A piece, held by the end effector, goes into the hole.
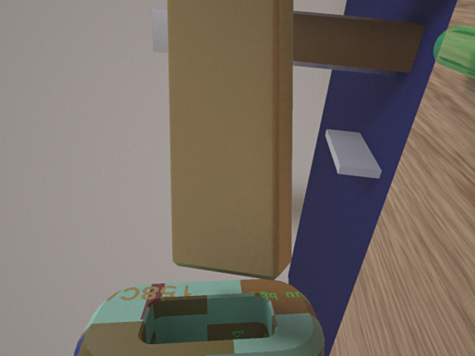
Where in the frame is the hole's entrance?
(209, 315)

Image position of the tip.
(231, 265)

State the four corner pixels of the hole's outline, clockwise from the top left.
(151, 299), (266, 293), (277, 335), (138, 343)

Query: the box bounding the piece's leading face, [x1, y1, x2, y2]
[177, 254, 286, 280]

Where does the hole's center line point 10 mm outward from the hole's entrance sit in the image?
(207, 258)

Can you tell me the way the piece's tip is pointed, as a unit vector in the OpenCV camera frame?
[0.00, 1.00, 0.07]

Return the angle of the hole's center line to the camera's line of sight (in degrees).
54°

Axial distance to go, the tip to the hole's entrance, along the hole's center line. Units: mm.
7.4 mm

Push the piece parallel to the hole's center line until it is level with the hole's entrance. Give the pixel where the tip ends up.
(232, 306)

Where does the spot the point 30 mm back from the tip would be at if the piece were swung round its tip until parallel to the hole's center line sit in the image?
(228, 69)

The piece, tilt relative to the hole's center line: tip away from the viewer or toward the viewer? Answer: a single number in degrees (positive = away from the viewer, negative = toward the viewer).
-9

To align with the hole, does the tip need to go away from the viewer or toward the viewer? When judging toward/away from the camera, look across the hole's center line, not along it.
toward

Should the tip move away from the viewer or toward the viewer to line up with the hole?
toward

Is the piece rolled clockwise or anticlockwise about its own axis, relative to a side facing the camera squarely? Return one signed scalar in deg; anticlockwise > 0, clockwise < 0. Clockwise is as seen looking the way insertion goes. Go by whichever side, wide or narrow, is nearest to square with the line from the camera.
-25

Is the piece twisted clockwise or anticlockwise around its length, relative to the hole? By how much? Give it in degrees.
clockwise, 27°

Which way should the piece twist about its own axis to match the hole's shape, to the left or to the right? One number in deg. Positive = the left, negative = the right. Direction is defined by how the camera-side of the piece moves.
-27

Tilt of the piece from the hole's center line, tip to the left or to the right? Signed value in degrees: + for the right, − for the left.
-1
